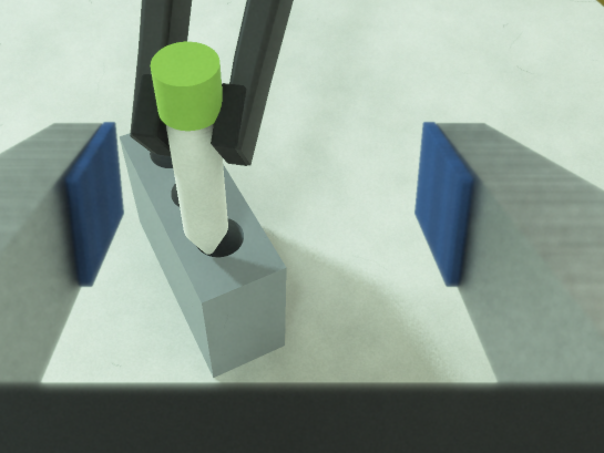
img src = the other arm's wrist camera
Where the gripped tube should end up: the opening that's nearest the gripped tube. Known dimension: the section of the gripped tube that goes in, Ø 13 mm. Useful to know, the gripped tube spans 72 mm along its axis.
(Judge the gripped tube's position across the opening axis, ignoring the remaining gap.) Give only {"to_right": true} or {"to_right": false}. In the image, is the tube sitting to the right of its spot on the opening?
{"to_right": false}

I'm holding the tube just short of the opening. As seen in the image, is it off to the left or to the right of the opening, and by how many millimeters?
To the left, 3.6 mm

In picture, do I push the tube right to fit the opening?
Yes

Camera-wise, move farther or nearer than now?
Farther

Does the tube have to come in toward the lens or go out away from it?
out

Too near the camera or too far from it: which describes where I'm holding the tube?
Too near the camera.
